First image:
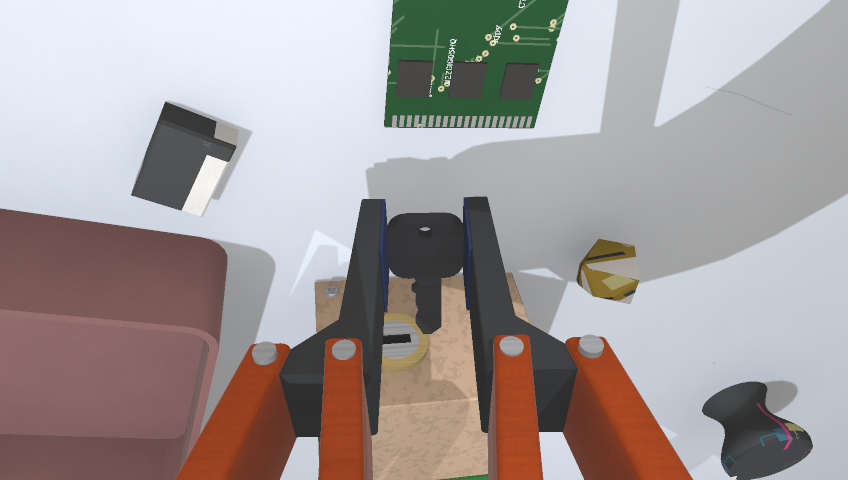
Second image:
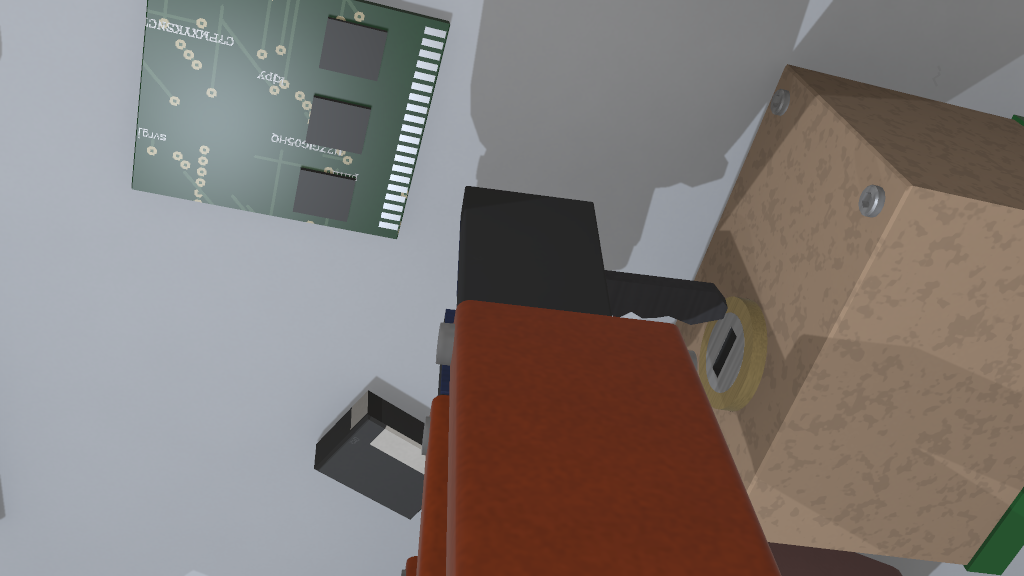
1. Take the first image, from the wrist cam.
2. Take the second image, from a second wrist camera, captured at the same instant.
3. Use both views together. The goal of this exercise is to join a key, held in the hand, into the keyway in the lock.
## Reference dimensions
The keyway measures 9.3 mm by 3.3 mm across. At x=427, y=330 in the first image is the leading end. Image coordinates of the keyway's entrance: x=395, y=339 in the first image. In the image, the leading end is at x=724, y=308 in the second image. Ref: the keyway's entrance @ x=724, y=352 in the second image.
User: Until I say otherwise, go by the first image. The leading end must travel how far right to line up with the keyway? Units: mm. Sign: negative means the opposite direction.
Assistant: -9.2

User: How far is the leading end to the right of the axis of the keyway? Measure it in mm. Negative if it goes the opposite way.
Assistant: 9.2

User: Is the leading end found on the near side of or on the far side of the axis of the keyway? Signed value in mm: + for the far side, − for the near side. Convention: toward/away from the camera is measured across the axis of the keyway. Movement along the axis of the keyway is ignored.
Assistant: 1.6

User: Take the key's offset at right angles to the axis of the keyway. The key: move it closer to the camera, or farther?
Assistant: Closer

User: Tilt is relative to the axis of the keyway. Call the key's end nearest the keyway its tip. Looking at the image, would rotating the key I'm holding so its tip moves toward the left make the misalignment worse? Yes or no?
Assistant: No

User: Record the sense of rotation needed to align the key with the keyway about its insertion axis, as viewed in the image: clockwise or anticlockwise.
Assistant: anticlockwise

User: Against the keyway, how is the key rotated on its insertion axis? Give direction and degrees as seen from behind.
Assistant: Clockwise 8.5°

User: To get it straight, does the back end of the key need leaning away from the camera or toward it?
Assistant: Toward the camera

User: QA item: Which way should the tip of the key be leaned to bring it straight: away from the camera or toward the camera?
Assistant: The tip should be leaned 2.6° away from the camera.

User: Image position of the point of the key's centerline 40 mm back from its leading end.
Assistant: x=425, y=227

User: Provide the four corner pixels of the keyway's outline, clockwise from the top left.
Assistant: x=379, y=335, x=409, y=333, x=411, y=342, x=381, y=344

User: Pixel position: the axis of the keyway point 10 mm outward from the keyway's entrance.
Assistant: x=397, y=318

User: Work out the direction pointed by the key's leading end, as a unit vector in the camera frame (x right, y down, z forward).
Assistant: [0.02, 0.77, 0.64]

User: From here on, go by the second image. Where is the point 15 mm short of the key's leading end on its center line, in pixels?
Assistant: x=639, y=298

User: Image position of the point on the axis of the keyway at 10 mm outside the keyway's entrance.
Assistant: x=673, y=344

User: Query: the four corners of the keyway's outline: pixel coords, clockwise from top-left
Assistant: x=731, y=326, x=737, y=337, x=717, y=378, x=712, y=367

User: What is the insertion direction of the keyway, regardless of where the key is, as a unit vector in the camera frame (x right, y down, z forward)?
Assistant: [0.96, 0.17, 0.23]

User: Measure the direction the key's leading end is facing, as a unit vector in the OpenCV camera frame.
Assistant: [0.99, 0.12, 0.11]

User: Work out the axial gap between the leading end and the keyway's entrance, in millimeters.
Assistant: 4.1 mm

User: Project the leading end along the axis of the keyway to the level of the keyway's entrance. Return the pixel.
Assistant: x=745, y=312

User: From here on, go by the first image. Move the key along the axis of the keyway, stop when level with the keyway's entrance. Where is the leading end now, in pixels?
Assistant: x=426, y=339

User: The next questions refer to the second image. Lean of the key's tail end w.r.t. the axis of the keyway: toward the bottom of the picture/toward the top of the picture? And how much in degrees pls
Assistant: down, 3.0°
